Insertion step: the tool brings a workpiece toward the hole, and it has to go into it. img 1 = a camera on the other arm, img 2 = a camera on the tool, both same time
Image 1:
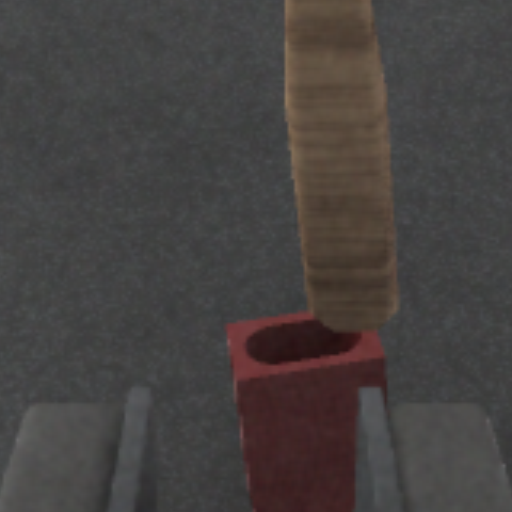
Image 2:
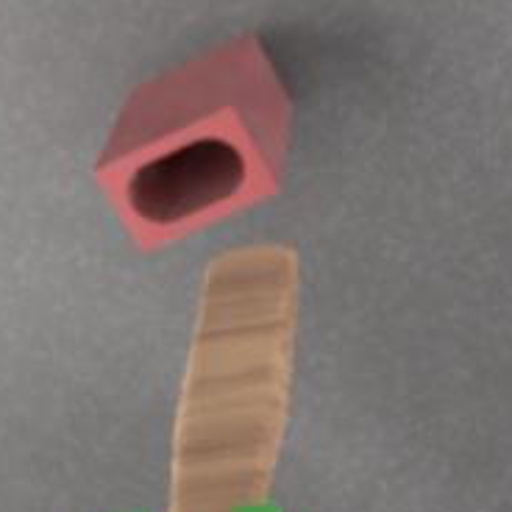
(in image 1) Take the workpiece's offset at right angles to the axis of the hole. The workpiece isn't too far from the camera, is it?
No, it isn't.
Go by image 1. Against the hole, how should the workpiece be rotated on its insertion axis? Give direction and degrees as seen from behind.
Anticlockwise 15°
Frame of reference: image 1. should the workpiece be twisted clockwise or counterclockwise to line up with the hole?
counterclockwise
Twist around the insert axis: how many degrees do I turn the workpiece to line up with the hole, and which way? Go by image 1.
15°, counterclockwise
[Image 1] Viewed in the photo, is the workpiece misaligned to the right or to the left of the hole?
Right
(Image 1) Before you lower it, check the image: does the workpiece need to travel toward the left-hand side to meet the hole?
Yes
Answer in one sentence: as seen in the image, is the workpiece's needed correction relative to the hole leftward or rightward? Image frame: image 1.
Its needed correction is leftward.
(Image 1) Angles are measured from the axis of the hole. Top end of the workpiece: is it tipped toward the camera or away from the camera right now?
toward
